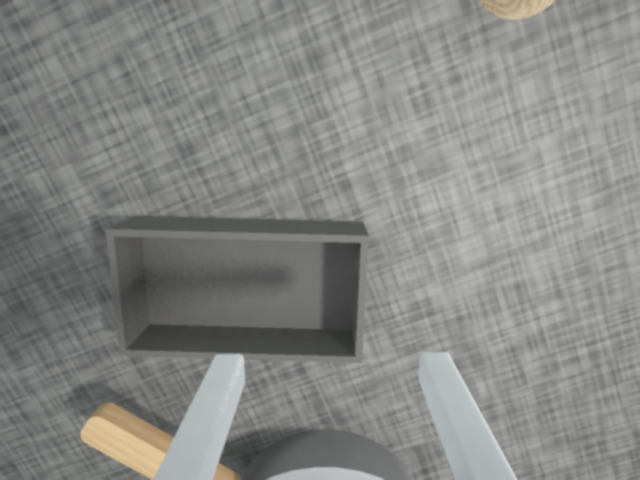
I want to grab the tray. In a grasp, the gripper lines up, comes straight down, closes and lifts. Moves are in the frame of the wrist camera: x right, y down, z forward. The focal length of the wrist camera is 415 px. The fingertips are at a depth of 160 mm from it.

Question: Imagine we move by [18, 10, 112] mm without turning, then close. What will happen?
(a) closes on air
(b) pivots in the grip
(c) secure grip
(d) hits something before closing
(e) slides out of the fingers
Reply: d
